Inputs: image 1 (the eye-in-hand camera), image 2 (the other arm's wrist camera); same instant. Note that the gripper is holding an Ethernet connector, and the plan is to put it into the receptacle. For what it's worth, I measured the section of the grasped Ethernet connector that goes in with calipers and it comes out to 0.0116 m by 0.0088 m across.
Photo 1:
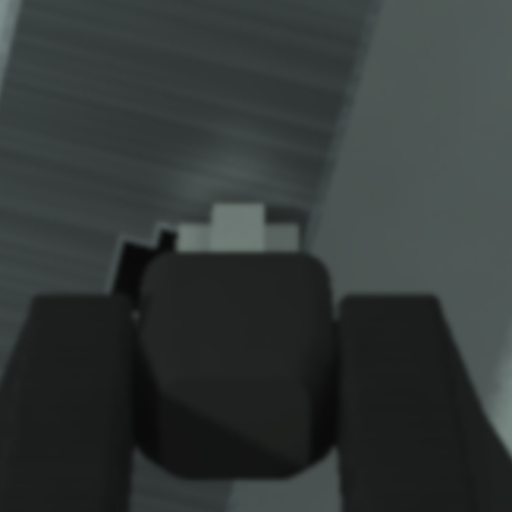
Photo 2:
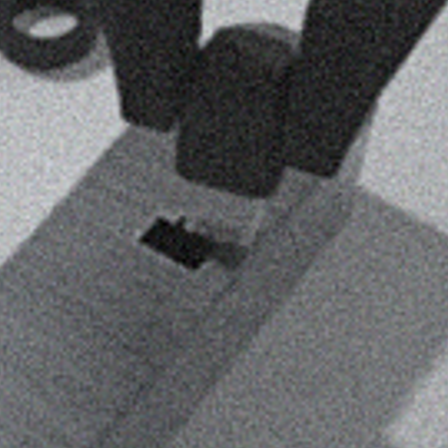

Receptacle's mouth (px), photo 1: [174, 287]
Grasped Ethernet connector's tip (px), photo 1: [238, 255]
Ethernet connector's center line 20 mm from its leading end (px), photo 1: [236, 337]
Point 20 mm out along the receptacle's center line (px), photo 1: [166, 371]
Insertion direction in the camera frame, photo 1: [0.01, -0.28, 0.96]
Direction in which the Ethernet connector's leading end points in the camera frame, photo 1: [0.01, -0.27, 0.96]
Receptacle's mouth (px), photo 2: [176, 243]
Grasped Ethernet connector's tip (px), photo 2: [222, 225]
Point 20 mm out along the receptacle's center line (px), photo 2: [186, 162]
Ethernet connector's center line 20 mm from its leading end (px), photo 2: [235, 141]
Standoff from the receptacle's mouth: 2.5 mm
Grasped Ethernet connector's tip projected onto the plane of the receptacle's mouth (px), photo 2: [221, 235]
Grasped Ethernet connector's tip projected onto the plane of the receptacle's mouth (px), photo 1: [238, 246]
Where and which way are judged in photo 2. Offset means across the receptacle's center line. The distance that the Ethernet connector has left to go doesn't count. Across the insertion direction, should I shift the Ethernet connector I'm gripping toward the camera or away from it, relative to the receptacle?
I should shift it toward the camera.
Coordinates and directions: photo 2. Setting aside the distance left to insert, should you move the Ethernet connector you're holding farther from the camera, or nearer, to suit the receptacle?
Nearer
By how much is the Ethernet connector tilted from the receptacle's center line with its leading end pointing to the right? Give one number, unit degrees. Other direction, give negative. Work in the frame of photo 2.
0
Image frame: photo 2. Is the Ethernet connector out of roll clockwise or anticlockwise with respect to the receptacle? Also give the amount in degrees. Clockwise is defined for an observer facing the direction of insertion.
14° anticlockwise
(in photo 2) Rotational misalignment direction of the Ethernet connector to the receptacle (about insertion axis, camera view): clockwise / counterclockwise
counterclockwise
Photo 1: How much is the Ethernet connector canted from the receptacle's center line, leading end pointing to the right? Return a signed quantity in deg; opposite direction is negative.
0
